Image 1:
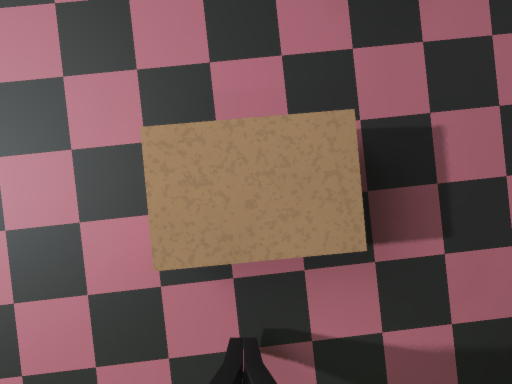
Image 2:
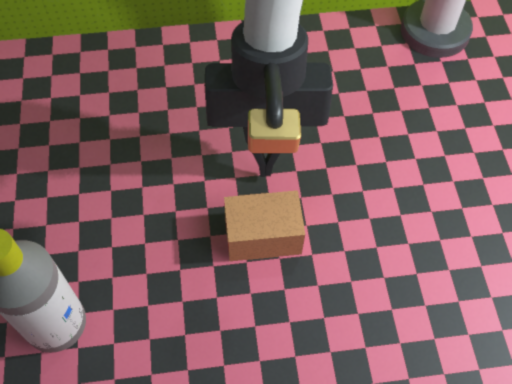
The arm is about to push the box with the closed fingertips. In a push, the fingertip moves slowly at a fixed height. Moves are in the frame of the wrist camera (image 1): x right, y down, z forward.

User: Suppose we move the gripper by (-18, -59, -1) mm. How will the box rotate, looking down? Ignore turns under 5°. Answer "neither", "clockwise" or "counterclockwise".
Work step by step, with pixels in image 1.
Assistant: The push goes from (243, 349) to (204, 220).
In image 1, it goes mostly up.
The center of mass is at (253, 189).
The push's line passes left of the center of mass.
Pushing up, left of the center of mass, turns it clockwise.
Answer: clockwise
